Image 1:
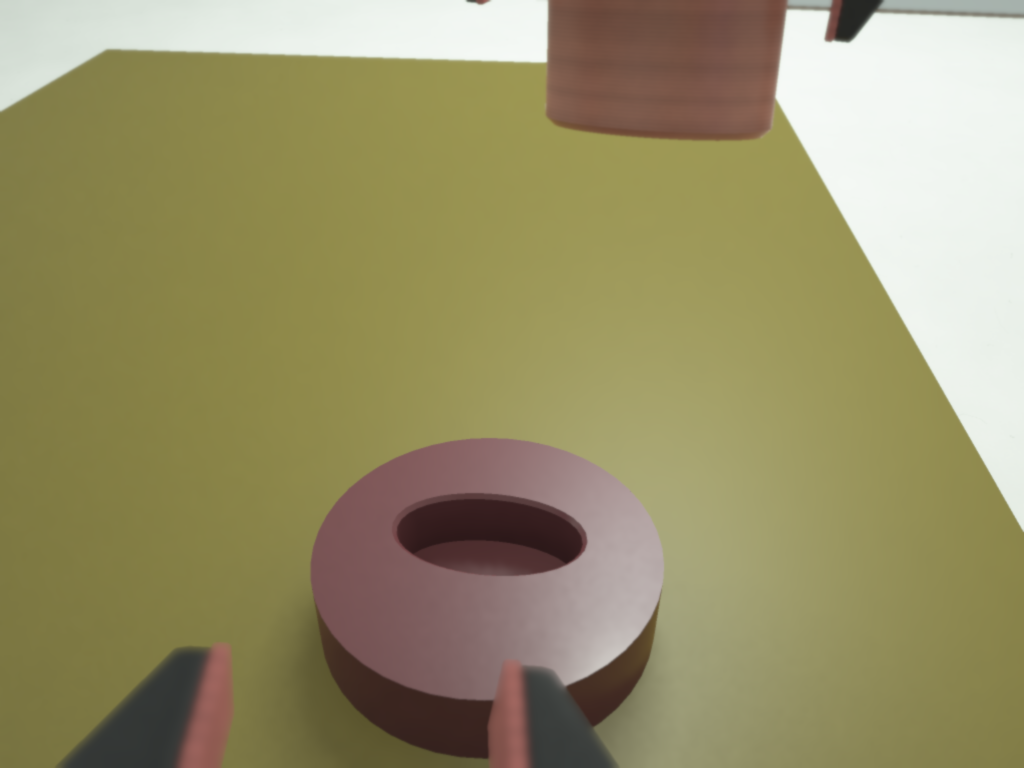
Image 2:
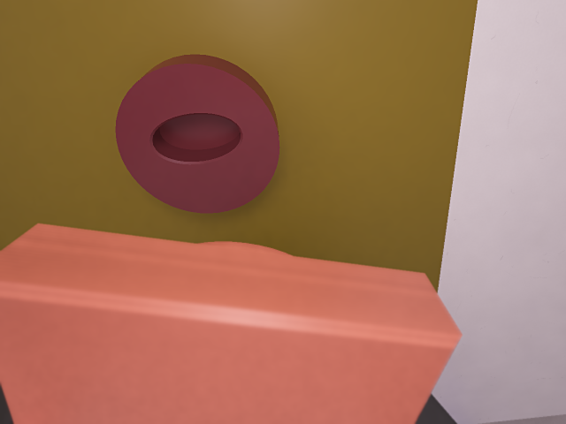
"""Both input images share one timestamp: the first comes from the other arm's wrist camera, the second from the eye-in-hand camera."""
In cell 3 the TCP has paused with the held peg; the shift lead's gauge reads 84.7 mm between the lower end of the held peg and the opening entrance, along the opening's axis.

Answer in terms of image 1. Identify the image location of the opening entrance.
x=489, y=532

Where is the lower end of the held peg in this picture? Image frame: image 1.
x=653, y=129

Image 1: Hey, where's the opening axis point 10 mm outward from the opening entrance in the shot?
x=488, y=496

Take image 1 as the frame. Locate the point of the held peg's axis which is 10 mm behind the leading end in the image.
x=658, y=57

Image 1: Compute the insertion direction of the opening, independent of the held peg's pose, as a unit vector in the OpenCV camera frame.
[-0.01, 0.82, 0.58]

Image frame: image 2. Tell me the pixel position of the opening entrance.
x=196, y=139

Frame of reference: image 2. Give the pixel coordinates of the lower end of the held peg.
x=242, y=271

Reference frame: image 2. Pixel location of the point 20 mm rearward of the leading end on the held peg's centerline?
x=230, y=342

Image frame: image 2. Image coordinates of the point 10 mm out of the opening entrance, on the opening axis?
x=192, y=149

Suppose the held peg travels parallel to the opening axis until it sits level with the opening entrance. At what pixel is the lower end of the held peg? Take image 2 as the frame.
x=252, y=127

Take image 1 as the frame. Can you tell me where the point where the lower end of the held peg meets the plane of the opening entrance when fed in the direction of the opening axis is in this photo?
x=610, y=537

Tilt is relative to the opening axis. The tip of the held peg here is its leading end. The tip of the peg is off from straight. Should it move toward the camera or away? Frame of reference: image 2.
toward

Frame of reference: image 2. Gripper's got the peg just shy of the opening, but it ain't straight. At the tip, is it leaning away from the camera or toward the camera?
Away

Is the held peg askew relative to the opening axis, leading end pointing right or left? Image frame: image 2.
right

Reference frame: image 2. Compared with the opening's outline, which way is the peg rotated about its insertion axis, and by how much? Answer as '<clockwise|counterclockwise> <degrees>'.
clockwise 16

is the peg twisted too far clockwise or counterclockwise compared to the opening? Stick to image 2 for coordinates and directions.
clockwise

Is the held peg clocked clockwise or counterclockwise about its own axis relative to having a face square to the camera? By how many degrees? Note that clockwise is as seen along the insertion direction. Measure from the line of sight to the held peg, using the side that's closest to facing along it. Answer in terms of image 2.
2° counterclockwise

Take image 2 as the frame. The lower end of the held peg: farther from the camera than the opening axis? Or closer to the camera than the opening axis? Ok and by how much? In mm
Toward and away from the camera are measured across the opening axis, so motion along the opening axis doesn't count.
12 mm closer

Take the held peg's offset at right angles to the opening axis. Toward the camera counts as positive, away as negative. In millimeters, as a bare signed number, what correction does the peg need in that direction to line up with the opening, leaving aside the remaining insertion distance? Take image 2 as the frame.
-12

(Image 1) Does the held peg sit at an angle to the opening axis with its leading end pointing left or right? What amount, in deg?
1° right
